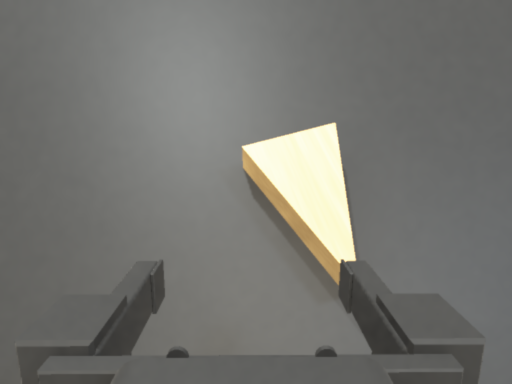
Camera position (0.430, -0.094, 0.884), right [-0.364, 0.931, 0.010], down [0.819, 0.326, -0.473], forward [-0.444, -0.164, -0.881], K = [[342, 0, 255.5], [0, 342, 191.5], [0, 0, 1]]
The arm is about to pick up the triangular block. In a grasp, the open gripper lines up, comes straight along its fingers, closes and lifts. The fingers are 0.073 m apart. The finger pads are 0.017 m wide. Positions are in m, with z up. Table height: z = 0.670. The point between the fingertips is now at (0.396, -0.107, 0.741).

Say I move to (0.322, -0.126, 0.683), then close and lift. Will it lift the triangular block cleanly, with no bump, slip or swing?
No.

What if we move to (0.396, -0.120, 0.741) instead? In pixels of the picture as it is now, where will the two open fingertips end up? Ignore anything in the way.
(136, 266) and (309, 265)

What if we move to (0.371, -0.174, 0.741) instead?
(67, 178) and (219, 178)

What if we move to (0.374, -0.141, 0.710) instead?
(143, 231) and (277, 231)

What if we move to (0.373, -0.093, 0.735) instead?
(219, 245) and (379, 245)

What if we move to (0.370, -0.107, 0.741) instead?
(193, 222) and (354, 222)

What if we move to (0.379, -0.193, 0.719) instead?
(49, 199) and (184, 199)

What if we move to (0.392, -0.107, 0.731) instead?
(174, 274) and (336, 274)
